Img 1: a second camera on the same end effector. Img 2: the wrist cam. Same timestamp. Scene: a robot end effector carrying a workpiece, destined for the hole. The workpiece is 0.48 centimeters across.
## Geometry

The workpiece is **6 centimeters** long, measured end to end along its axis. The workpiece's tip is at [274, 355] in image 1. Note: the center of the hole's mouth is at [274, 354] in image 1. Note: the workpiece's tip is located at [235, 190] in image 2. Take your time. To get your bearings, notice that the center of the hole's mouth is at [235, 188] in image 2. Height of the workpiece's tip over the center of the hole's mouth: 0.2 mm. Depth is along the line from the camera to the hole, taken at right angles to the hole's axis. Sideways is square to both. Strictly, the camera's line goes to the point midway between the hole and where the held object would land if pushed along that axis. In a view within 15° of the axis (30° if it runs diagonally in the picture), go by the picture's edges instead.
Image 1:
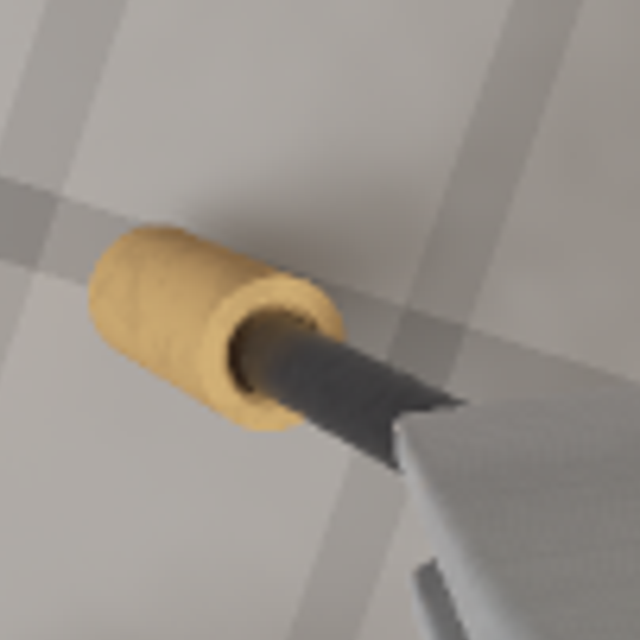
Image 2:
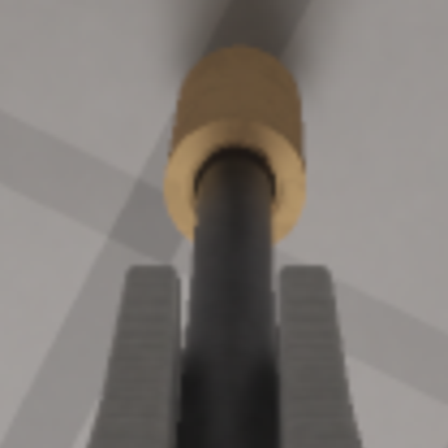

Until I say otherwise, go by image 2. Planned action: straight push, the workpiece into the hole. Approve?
Yes. It's lined up and straight, so slide it straight in.
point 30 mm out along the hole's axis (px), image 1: [546, 494]
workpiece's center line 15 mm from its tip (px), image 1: [394, 418]
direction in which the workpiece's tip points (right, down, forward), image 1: [-0.27, -0.16, 0.95]
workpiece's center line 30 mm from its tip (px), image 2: [229, 374]
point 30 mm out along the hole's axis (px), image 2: [225, 373]
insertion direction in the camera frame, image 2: [0.01, -0.39, 0.92]
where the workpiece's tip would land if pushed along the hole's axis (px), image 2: [235, 189]
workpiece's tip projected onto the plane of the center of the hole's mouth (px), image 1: [273, 354]
